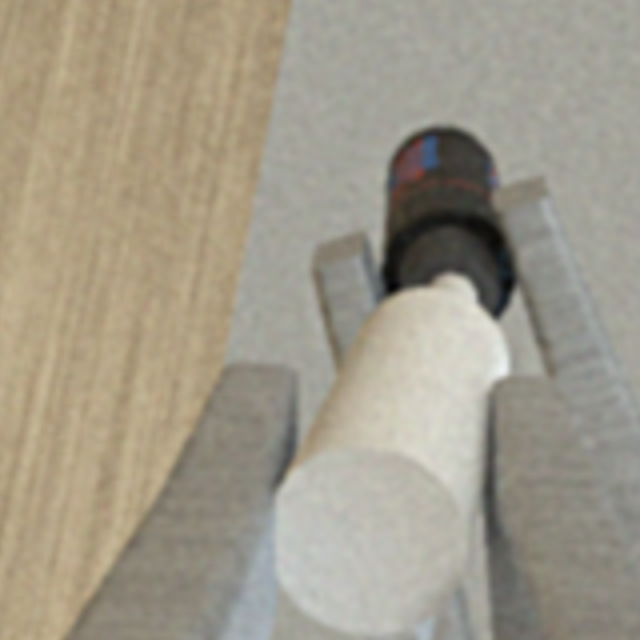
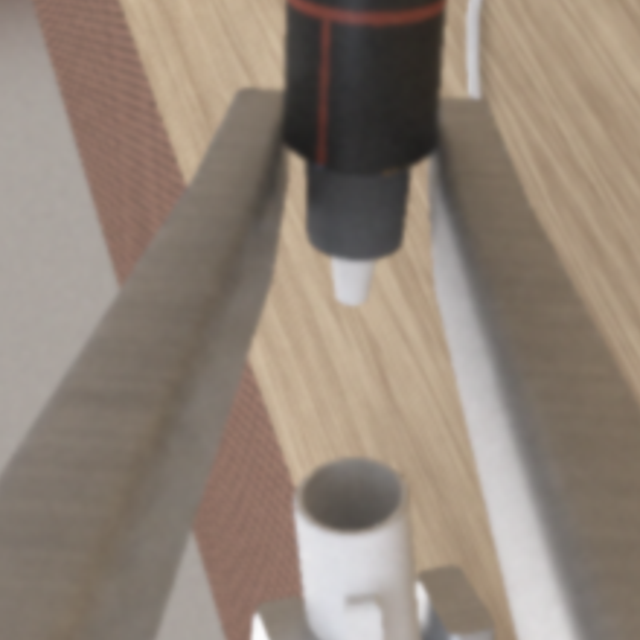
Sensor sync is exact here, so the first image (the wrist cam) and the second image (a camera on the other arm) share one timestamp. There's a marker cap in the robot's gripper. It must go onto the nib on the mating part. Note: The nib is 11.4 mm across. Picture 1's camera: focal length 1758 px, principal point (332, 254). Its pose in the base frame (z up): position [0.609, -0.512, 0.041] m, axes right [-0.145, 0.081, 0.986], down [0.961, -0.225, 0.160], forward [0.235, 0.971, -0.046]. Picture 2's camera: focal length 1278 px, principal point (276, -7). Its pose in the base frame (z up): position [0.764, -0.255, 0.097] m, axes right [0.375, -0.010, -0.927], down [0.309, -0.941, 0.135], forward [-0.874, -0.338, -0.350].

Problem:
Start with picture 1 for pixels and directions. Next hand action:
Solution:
Swing the marker cap's rear end 7 deg to the right, pivoting on its leading end. Move the marker cap 2.5 mm to the right and 4.1 mm toward the bottom of the picture. Then push it straight on.
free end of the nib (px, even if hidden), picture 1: (451, 317)
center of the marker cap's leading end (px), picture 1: (430, 361)
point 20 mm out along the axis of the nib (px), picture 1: (455, 372)
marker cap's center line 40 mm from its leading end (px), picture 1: (366, 541)
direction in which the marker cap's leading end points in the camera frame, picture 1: [0.16, -0.25, 0.96]
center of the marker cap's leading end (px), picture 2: (351, 494)
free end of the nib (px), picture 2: (352, 296)
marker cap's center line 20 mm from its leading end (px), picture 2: (363, 625)
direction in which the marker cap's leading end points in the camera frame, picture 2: [-0.09, -0.94, -0.33]
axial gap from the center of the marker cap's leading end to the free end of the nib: 29.7 mm
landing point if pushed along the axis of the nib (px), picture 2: (362, 273)
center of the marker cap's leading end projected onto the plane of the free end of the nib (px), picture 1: (428, 279)
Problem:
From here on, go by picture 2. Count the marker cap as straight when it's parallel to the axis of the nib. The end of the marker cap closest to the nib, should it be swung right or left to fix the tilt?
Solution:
It should be swung right.
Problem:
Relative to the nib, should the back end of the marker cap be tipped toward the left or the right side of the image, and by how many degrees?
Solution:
Toward the left side, 7 degrees
